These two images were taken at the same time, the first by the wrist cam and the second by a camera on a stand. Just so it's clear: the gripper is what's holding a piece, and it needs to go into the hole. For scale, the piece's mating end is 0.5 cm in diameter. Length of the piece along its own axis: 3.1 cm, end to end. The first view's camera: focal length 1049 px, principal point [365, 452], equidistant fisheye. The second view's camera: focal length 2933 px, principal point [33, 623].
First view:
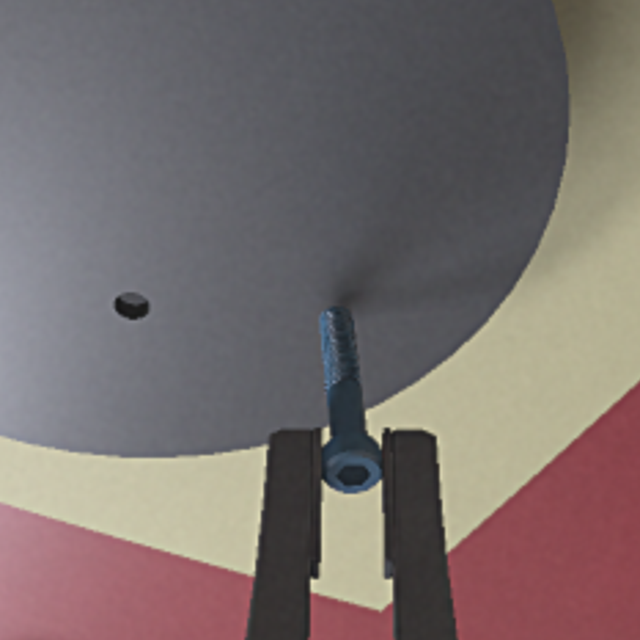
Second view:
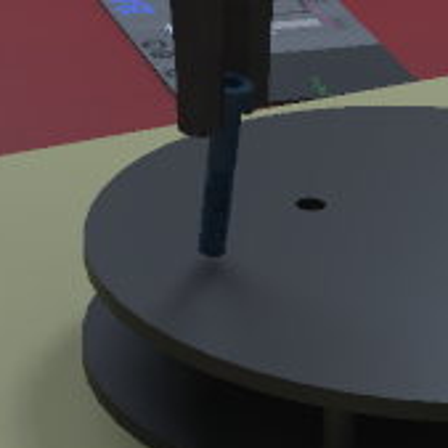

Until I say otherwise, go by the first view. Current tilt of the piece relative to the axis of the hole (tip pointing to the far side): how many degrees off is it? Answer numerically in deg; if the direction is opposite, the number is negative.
+5.6
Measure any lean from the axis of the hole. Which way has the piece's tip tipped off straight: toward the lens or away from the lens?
Away from the lens, by 5.6°.
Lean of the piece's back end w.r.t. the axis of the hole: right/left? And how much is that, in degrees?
2.0 degrees right
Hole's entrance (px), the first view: [131, 306]
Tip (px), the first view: [336, 318]
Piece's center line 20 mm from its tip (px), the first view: [346, 413]
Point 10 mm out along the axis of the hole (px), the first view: [124, 355]
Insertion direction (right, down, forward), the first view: [-0.04, -0.78, 0.63]
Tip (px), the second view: [211, 250]
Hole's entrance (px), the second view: [310, 204]
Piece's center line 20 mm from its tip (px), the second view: [223, 144]
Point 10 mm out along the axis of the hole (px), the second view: [313, 151]
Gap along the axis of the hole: 2 mm
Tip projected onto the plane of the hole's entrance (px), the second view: [211, 260]
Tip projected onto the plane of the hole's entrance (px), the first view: [335, 309]
